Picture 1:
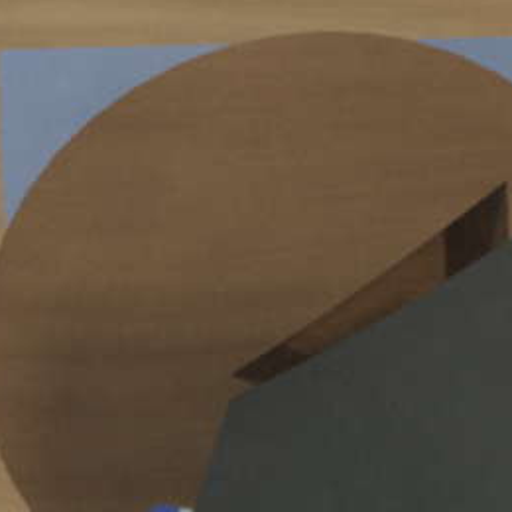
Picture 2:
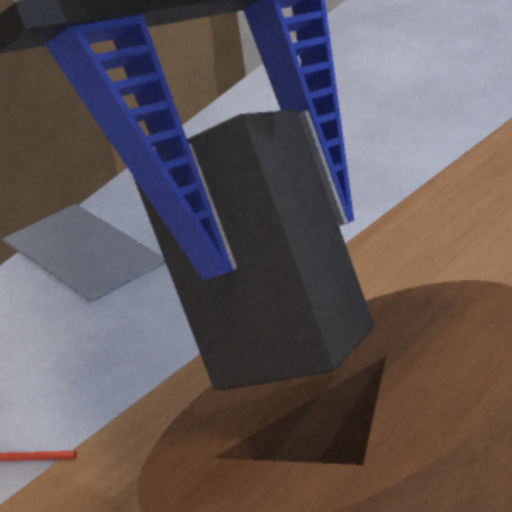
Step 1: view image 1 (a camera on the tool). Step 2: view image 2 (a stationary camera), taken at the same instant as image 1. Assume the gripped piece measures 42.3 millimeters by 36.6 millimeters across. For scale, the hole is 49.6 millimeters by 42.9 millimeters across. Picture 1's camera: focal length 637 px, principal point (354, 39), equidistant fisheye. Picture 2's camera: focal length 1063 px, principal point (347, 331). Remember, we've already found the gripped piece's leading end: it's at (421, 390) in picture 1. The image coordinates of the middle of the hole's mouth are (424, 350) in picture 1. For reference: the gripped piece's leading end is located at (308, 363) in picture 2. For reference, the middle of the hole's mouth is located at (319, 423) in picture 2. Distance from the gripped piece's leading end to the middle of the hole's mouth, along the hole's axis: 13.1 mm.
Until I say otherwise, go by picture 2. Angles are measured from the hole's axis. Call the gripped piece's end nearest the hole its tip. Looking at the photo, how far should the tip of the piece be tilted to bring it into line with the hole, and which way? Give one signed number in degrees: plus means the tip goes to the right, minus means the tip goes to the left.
7°
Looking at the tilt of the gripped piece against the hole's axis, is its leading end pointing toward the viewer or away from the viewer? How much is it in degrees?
Toward, 13°
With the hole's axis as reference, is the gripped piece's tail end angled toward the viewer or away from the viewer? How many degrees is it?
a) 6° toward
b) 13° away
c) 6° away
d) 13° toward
b
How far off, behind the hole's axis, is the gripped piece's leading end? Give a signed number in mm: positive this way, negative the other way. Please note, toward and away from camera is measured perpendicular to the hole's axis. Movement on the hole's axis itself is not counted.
3
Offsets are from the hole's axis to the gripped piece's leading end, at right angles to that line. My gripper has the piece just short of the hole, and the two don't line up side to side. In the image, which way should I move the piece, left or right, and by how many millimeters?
Left, 4 mm
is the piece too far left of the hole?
no
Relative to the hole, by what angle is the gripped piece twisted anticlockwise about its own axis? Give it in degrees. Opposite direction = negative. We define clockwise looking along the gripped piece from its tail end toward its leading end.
0
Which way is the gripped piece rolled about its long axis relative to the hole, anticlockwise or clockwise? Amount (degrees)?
0°
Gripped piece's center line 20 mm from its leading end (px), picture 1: (443, 484)
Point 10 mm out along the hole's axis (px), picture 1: (449, 374)
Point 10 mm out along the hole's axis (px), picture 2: (301, 387)
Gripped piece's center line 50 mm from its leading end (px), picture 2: (232, 155)
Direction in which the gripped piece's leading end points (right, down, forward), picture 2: [0.33, 0.93, 0.14]
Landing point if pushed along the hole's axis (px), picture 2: (331, 410)
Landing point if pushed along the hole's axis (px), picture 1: (391, 357)
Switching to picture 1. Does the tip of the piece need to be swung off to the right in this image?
No.
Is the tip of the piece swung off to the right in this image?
Yes.
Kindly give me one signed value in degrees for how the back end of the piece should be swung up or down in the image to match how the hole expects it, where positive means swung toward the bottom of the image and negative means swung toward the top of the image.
-6°
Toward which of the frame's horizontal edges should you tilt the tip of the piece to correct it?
Toward the bottom edge
